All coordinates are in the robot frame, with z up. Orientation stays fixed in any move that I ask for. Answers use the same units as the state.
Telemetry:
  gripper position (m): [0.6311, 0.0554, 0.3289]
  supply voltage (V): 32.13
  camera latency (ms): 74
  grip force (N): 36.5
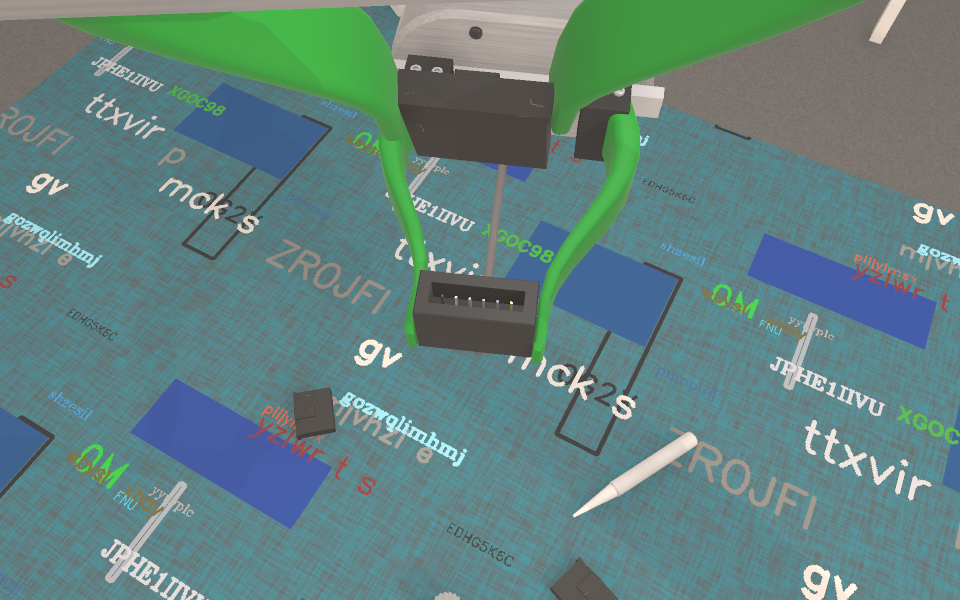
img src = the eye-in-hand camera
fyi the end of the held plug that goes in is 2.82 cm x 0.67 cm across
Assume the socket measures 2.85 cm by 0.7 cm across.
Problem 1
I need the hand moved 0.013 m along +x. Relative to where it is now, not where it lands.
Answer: [0.0130, 0.0000, 0.0000]
